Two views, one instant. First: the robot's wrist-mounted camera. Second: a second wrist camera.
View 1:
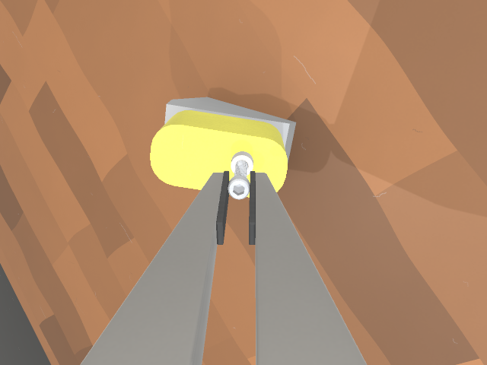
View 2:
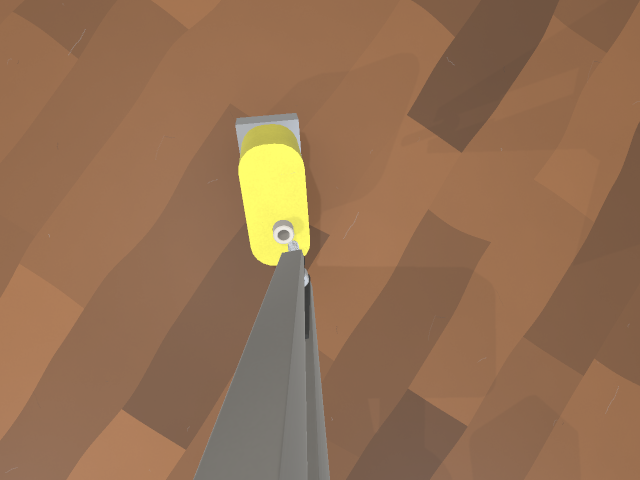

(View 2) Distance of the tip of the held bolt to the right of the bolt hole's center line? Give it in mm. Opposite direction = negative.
3.0

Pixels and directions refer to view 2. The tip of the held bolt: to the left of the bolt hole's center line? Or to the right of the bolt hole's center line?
Right

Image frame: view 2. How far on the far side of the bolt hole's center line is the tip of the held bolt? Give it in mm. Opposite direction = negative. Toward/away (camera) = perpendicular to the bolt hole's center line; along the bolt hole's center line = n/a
-0.2

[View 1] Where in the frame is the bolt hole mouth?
[241, 166]

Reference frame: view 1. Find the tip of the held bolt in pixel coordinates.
[241, 165]

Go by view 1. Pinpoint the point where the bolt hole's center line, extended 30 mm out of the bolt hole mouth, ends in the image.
[238, 199]

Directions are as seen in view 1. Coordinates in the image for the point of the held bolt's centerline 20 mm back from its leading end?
[239, 186]

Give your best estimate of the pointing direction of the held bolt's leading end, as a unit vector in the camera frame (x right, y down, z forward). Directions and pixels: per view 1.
[0.04, -0.34, 0.94]

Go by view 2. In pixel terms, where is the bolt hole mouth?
[283, 235]

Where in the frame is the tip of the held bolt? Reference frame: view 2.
[293, 245]

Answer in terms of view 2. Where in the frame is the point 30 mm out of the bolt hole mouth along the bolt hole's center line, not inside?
[288, 282]

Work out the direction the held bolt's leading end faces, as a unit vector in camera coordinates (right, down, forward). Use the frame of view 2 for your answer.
[-0.14, -0.49, 0.86]

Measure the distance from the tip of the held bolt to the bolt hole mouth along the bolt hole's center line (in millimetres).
8.1 mm

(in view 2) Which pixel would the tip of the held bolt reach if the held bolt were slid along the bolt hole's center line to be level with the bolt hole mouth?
[291, 234]

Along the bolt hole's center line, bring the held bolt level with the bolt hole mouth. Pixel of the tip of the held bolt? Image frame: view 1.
[242, 158]
